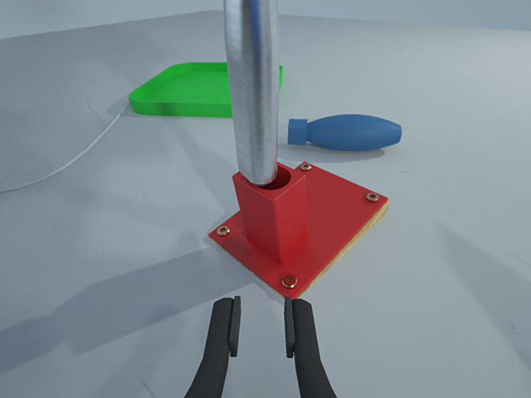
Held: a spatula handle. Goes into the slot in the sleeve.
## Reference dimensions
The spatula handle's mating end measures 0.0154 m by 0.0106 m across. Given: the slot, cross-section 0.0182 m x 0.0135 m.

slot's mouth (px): (267, 175)
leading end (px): (257, 177)
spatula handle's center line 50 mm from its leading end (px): (251, 25)
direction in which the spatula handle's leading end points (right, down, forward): [0.01, 0.66, 0.75]
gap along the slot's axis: 0.8 mm
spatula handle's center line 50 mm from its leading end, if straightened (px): (230, 21)
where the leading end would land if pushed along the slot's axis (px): (257, 179)
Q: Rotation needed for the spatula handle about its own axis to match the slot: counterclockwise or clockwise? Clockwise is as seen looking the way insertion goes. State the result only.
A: counterclockwise
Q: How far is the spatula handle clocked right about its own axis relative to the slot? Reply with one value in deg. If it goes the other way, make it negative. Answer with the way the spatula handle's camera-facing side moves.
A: -7
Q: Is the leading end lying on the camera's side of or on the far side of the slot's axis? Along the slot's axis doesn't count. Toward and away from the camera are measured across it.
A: camera's side
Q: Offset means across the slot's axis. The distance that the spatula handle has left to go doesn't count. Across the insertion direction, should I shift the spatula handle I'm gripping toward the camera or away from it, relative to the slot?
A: I should shift it away from the camera.
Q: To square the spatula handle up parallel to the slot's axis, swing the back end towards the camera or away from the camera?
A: away
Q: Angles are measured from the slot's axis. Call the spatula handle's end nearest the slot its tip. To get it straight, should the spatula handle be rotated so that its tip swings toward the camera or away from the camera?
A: Toward the camera
